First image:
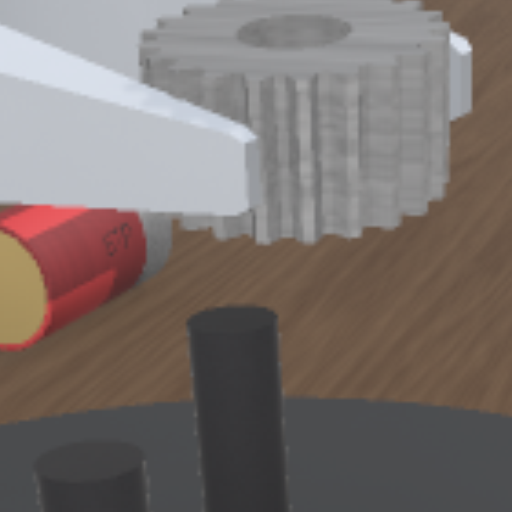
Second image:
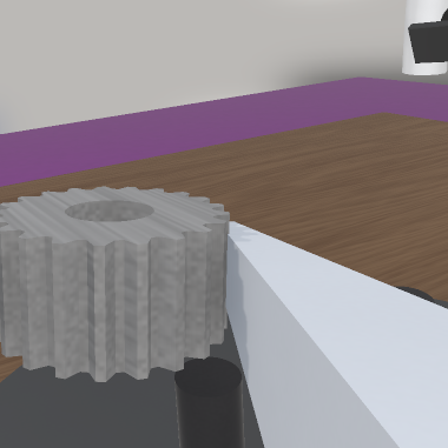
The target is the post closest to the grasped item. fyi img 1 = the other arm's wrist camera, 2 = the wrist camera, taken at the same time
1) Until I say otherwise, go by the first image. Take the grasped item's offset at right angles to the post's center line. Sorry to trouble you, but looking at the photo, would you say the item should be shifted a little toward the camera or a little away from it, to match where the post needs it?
toward
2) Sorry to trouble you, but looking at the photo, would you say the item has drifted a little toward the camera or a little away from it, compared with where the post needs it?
away
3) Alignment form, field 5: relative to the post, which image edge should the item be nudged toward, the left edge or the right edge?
Left edge
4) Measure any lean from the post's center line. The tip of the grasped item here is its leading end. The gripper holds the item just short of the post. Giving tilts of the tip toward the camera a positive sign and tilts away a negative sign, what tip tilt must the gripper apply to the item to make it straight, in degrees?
+7°
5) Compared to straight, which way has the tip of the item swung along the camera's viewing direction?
Away from the camera
